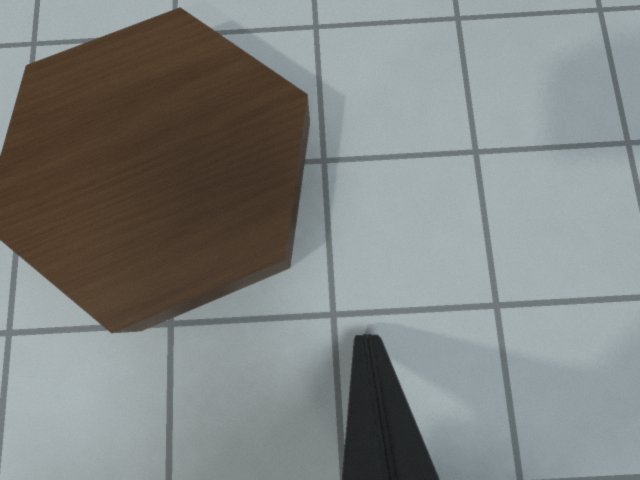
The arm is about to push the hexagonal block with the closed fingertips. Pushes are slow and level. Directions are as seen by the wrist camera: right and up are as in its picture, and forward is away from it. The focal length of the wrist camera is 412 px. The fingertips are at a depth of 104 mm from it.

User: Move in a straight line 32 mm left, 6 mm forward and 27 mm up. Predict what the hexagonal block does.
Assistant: It slides along with almost no turn.
